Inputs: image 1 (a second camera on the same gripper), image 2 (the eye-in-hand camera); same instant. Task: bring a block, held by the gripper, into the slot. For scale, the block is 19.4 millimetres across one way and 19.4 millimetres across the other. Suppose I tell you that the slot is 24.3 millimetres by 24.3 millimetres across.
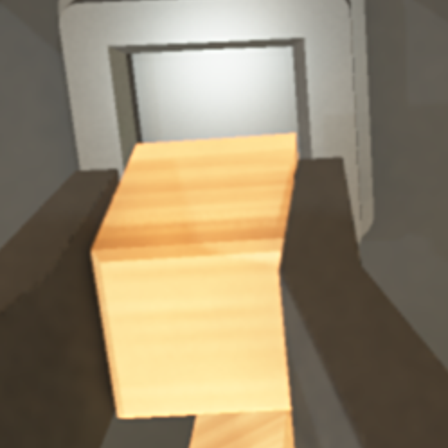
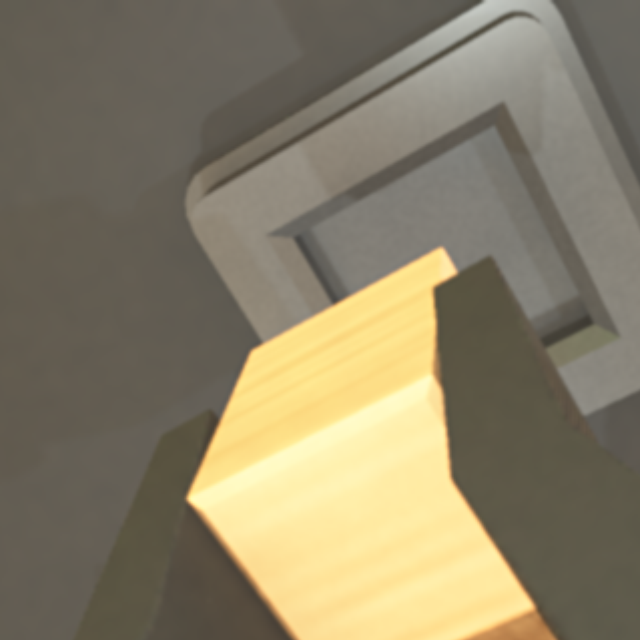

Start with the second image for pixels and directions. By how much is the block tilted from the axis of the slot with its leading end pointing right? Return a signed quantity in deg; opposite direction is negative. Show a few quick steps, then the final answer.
Leading end at (400, 385)
20 mm back along its center line: (385, 496)
If it were straight, that would be at (391, 487)
The difference has a component of 4.8 px left
At about 13.32 px/mm, that's 4.8 / 13.32 = 0.4 mm
Its back end leans asin(0.4 / 20) = 1° that way, so its leading end points right
So: 1

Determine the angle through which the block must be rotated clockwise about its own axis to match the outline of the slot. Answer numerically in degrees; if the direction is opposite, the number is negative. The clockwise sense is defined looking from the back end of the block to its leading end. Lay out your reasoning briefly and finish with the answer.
Across its leading end, its midline runs from (319, 427) to (487, 342)
Matched to the slot, that would run from (318, 426) to (487, 343)
So it's rolled about 1° counterclockwise
So: 1

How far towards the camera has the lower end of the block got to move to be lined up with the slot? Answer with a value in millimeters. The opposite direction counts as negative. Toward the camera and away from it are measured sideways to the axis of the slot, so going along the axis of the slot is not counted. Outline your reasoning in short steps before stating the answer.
The second image: leading end at (400, 385), slot at (444, 287)
The first image: leading end at (224, 207), slot at (213, 132)
Let g be the gap along the axis, d the offset away from the second image's camera, and s the offset to the right in the second image
s ≈ -3.8 mm
In the second image it looks 8.8 mm out along the axis: 0.3 g + 0.95 d + 0.05 s = 8.8
In the first image it looks 8.5 mm out along the axis: 0.42 g - 0.89 d - 0.16 s = 8.5
Solving: g = 23.3 mm, d = 2.1 mm
So: 2.1

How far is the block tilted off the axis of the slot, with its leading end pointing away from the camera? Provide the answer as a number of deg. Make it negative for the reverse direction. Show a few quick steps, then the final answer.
Leading end at (400, 385)
20 mm back along its center line: (385, 496)
If it were straight, that would be at (391, 487)
The difference has a component of 9.2 px away from the camera
At about 11.8 px/mm, that's 9.2 / 11.8 = 0.8 mm
Its back end leans asin(0.8 / 20) = 2° that way, so its leading end points towards the camera
So: -2

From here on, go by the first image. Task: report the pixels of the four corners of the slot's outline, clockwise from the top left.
(122, 58), (291, 51), (301, 204), (141, 209)

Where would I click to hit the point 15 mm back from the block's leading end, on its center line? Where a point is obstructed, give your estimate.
(213, 268)

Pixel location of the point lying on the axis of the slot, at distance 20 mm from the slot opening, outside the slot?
(193, 196)

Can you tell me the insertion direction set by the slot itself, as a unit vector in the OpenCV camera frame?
[0.07, -0.32, 0.94]

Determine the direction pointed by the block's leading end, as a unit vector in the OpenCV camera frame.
[0.04, -0.30, 0.95]

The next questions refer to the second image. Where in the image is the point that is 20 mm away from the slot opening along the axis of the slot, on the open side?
(444, 353)

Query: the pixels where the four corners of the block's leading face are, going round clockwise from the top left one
(267, 350), (438, 258), (532, 420), (367, 499)

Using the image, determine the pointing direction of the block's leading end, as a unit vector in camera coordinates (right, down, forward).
[0.08, -0.49, 0.87]

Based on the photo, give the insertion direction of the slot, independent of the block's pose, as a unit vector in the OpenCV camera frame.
[0.06, -0.45, 0.89]

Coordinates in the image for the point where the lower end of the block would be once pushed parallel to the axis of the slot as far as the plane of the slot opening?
(408, 304)

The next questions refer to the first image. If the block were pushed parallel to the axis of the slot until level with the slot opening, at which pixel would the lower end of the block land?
(243, 132)
